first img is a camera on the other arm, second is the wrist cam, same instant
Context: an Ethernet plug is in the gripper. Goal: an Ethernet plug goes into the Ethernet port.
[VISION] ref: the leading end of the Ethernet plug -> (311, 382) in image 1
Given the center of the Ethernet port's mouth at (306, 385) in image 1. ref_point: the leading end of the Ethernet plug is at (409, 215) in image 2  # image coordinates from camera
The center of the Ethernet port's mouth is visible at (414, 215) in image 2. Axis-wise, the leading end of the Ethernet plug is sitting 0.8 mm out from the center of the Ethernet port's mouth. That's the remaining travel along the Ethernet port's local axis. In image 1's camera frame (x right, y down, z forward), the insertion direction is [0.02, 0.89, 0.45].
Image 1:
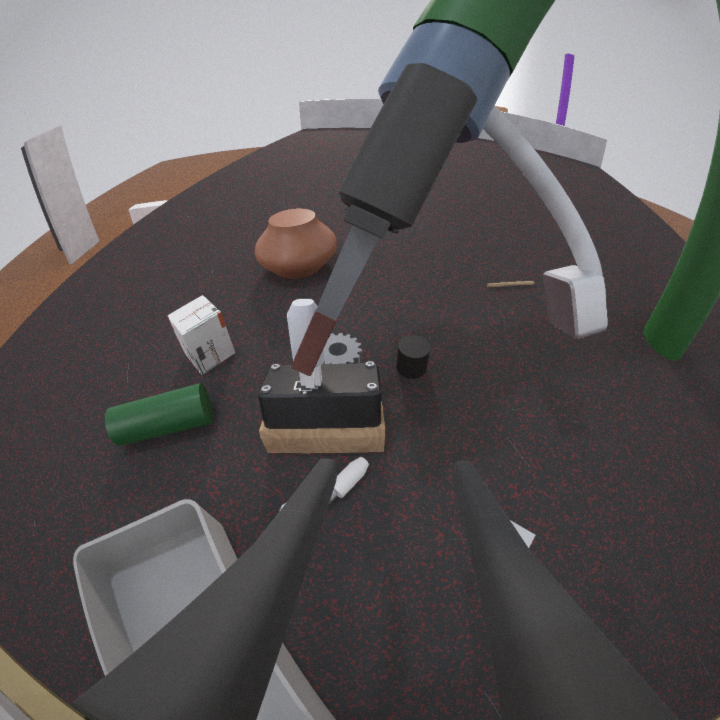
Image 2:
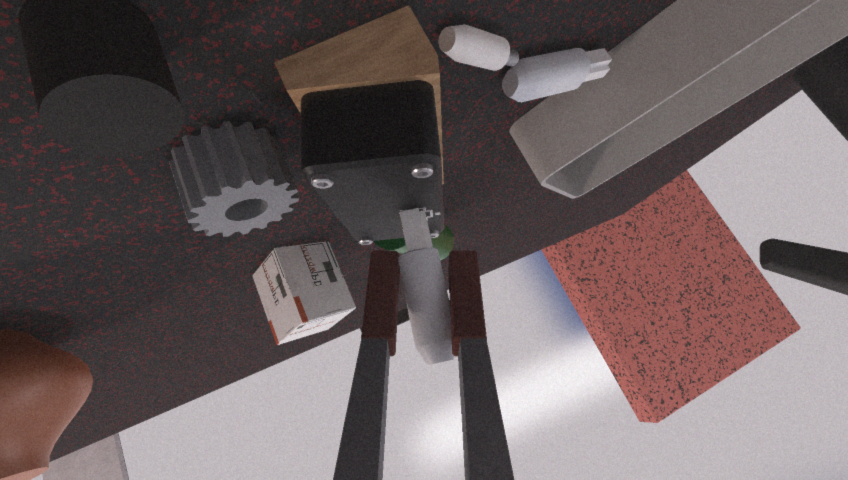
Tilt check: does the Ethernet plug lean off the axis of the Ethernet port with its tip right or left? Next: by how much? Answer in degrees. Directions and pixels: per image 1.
Right, 0.9 degrees
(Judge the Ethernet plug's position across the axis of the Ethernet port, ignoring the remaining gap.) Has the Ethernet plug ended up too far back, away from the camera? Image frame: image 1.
Yes
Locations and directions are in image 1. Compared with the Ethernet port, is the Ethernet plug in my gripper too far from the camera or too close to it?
It's too far from the camera.
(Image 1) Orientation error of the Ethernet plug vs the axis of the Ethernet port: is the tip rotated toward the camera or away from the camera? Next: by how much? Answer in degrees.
Away, 6.8 degrees
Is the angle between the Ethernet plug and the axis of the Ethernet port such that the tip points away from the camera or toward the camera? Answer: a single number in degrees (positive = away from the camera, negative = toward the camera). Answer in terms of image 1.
6.8
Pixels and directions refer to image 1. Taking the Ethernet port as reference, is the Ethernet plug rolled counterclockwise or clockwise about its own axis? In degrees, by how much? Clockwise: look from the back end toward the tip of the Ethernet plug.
Clockwise, 3.3 degrees
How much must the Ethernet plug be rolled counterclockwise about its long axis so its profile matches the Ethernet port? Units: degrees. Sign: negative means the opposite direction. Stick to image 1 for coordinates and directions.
3.3
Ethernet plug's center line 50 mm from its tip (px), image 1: (302, 304)
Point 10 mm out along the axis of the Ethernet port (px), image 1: (304, 370)
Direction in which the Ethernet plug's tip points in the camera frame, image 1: [0.02, 0.84, 0.55]
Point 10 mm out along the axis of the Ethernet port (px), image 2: (416, 241)
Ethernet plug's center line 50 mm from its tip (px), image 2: (439, 358)
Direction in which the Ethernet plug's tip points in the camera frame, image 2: [-0.20, -0.94, 0.28]
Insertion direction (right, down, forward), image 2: [-0.09, -0.96, 0.27]
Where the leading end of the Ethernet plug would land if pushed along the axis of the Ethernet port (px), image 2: (409, 213)
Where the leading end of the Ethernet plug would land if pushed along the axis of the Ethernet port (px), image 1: (311, 383)
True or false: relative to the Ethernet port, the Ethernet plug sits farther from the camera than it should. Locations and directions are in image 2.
False
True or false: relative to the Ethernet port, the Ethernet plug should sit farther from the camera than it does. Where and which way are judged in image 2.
True
